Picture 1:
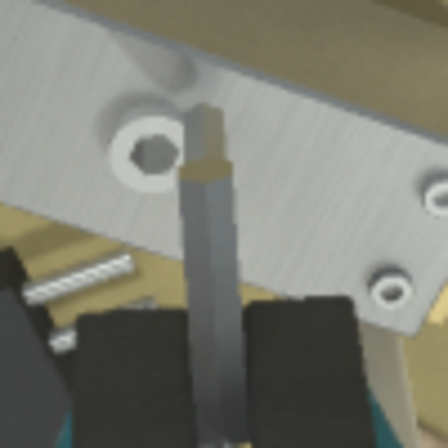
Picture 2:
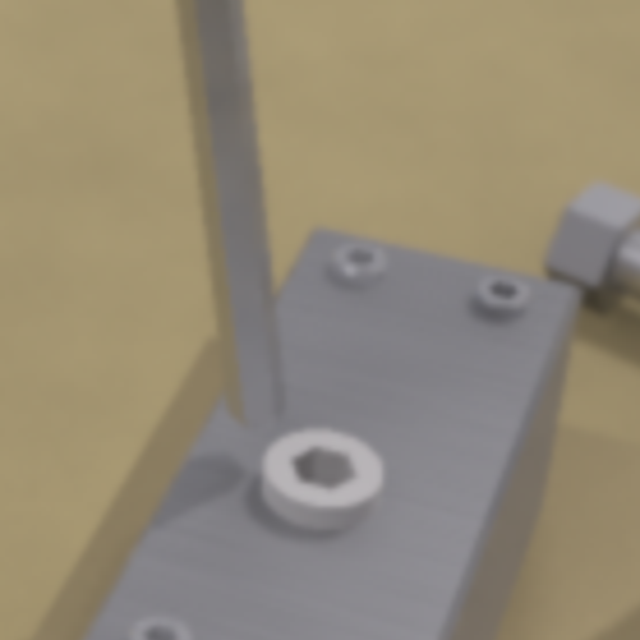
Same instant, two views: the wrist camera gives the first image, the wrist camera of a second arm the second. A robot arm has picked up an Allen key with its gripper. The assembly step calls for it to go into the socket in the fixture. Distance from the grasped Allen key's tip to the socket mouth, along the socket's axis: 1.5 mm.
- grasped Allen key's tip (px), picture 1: [203, 121]
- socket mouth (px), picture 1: [154, 155]
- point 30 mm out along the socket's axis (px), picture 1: [161, 349]
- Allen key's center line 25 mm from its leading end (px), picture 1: [210, 238]
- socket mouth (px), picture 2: [323, 467]
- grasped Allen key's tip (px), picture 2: [257, 412]
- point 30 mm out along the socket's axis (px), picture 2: [362, 113]
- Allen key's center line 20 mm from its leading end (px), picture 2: [231, 190]
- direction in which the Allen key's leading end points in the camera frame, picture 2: [0.18, 0.80, 0.57]
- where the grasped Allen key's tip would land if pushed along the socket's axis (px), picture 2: [256, 427]
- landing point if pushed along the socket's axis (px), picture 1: [202, 113]
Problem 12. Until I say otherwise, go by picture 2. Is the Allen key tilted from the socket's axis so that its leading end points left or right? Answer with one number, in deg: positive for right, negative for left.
9
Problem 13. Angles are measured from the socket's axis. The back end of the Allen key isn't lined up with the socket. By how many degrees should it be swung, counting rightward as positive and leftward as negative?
+9°
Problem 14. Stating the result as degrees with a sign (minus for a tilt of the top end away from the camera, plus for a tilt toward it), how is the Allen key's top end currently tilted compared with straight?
+2°
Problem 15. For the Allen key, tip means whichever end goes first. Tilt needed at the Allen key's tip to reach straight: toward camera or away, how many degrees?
Toward, 2°
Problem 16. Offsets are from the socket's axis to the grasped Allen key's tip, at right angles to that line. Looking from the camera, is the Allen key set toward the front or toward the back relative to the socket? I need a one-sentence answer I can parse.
It is set toward the back.
